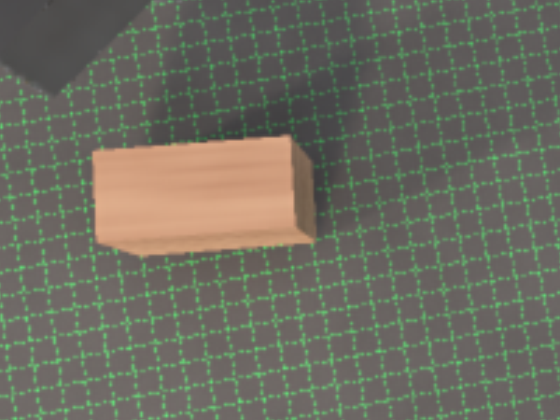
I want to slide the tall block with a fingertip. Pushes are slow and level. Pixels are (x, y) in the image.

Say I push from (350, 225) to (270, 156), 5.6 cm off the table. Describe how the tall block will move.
It slides, and turns counterclockwise by about 20° (seen from above).
